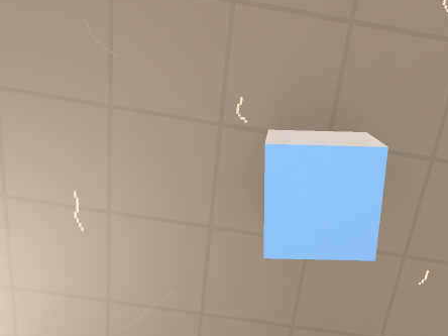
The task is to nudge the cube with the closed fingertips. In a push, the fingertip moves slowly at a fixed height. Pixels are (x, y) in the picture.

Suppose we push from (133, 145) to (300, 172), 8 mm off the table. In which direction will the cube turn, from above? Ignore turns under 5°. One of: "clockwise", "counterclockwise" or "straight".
clockwise
